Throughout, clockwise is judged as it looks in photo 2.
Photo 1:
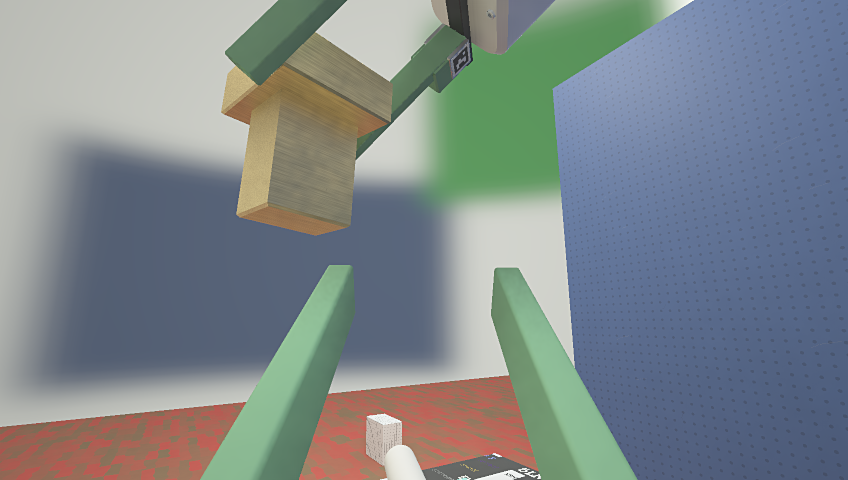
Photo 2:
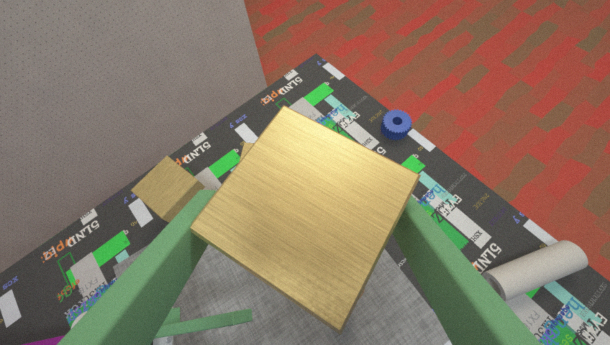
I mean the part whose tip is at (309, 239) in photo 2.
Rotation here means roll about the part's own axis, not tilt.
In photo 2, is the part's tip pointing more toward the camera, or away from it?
Away
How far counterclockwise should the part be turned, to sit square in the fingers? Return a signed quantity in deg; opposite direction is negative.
31
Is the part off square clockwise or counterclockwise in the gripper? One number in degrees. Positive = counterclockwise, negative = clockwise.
-31
